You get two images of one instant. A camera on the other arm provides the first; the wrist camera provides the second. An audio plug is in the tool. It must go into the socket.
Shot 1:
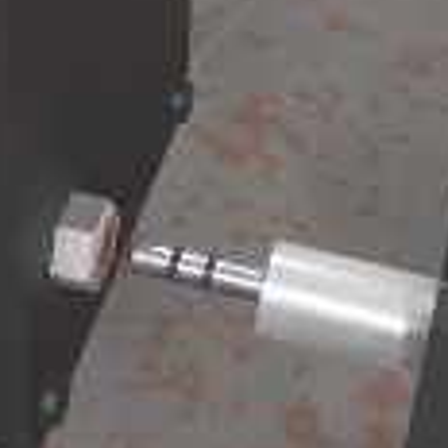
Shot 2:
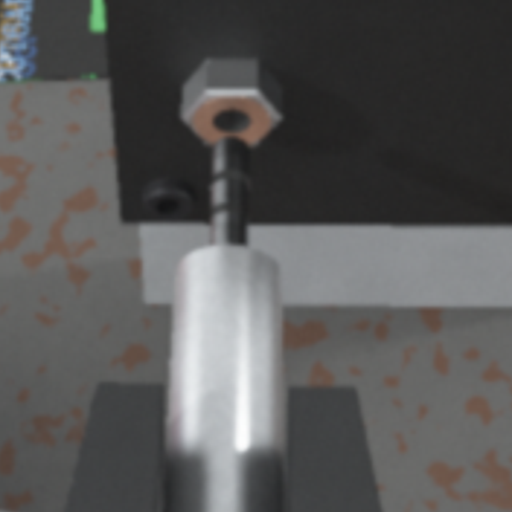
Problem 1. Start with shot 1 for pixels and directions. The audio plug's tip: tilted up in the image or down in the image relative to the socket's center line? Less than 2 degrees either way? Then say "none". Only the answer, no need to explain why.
none
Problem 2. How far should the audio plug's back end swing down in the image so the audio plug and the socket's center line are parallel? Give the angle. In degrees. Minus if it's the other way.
-1
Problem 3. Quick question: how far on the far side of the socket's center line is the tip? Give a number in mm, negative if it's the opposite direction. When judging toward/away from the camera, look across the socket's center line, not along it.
0
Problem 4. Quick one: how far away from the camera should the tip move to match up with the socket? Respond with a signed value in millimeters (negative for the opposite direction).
0
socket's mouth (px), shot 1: [106, 246]
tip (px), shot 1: [130, 253]
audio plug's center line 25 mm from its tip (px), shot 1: [376, 314]
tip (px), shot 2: [231, 142]
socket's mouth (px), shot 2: [231, 121]
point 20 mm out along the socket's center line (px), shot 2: [227, 307]
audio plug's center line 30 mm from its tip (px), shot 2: [224, 455]
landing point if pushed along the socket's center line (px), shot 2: [231, 122]
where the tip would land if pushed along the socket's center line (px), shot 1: [106, 247]
